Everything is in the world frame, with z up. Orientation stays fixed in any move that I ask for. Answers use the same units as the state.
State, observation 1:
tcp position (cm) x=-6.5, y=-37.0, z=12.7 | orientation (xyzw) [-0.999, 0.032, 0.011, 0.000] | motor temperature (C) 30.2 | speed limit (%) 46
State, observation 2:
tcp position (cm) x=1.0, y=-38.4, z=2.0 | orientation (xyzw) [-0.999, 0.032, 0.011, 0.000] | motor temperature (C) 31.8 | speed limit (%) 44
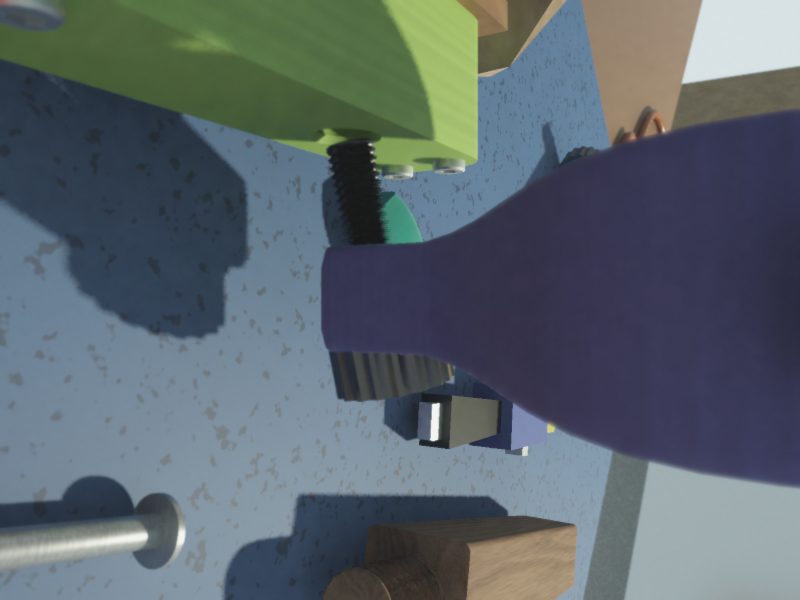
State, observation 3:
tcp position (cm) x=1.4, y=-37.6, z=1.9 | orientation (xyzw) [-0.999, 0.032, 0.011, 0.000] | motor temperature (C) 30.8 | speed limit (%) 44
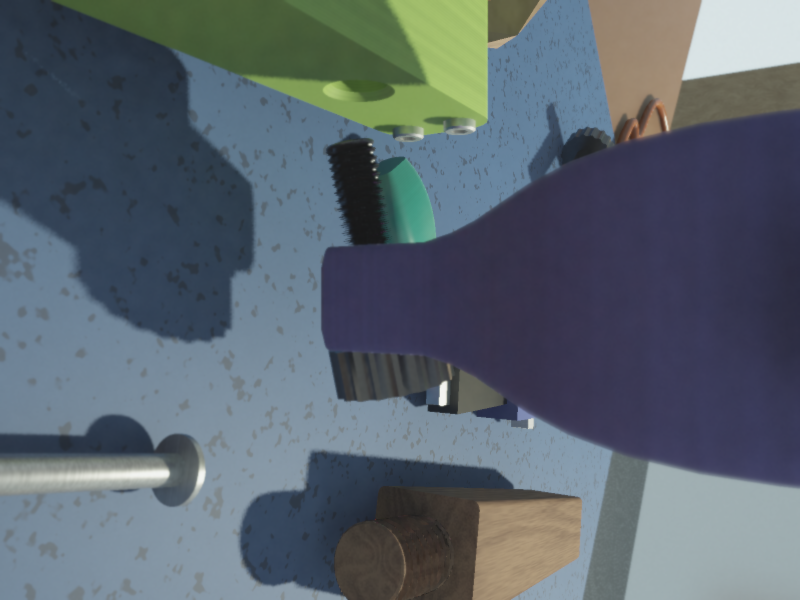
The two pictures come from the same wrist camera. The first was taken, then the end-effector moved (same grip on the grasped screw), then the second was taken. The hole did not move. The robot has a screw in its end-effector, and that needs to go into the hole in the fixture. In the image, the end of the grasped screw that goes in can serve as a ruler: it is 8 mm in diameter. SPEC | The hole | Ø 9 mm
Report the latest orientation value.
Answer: [-0.999, 0.032, 0.011, 0.000]
